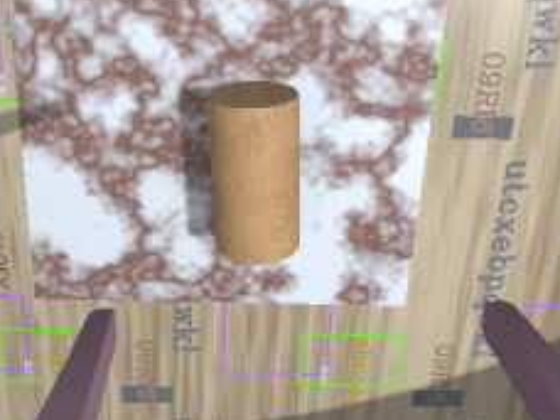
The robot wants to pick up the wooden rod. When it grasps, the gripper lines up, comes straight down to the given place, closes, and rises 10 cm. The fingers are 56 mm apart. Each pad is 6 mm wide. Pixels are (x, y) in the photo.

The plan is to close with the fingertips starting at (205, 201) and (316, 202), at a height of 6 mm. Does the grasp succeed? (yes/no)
yes
